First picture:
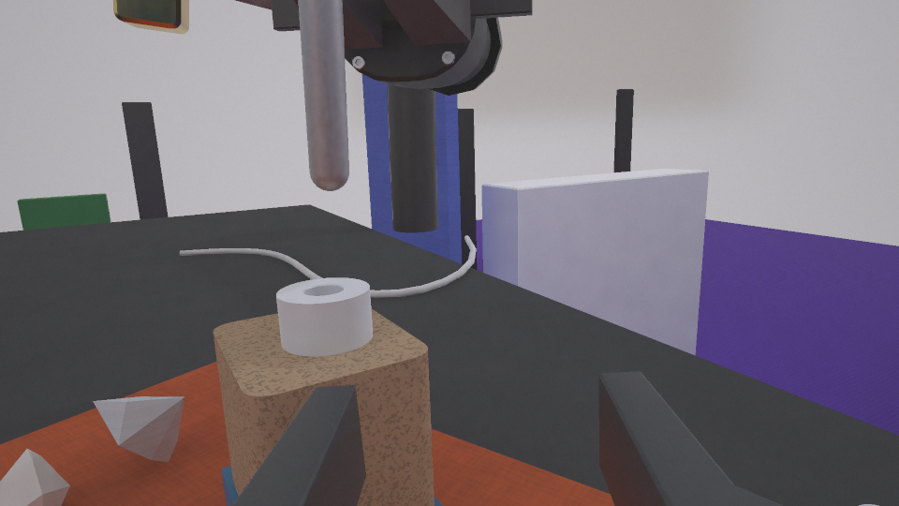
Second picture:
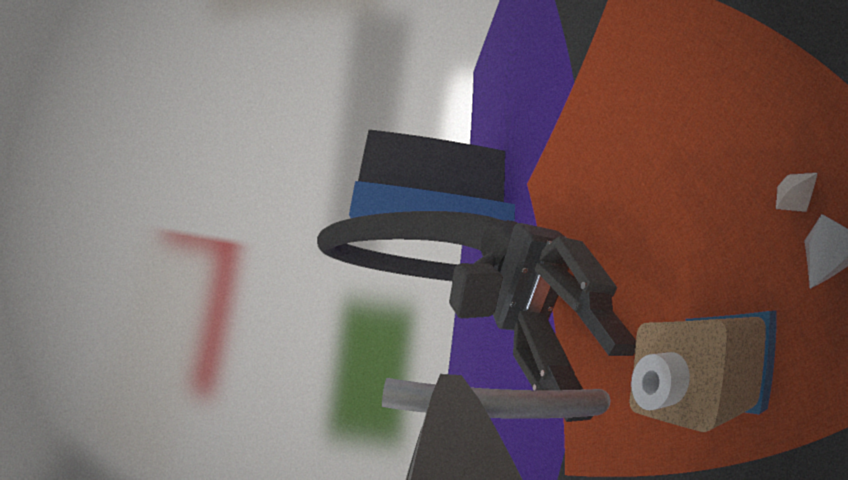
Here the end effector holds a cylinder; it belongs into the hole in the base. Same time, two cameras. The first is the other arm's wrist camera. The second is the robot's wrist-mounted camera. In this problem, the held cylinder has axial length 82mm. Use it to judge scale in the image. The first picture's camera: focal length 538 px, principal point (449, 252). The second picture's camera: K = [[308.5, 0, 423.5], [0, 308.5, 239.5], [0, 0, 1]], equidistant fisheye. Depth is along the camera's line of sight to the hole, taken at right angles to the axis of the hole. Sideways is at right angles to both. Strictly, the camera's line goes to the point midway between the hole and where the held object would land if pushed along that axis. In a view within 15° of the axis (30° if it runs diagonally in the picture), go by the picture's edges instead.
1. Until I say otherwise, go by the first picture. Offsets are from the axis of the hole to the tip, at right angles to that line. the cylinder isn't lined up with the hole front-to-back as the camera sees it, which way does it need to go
forward, toward the camera
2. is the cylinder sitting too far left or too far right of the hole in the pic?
too far right
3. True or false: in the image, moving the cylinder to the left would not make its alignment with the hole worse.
True
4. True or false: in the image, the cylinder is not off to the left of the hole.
True
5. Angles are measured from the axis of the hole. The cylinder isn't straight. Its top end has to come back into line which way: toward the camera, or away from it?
away
